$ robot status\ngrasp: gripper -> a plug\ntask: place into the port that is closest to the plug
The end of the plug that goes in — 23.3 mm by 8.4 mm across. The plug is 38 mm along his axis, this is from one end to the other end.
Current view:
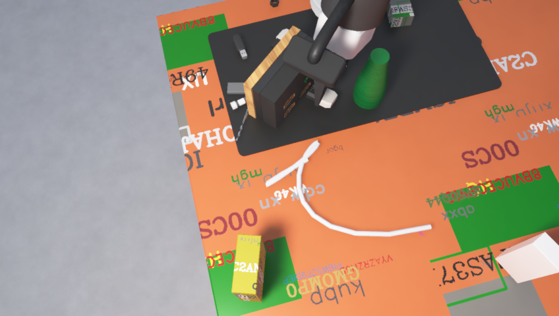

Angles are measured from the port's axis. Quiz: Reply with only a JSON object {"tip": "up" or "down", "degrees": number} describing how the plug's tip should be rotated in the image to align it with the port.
{"tip": "up", "degrees": 5}
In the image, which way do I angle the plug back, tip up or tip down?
Tip up
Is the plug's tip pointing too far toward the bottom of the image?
Yes
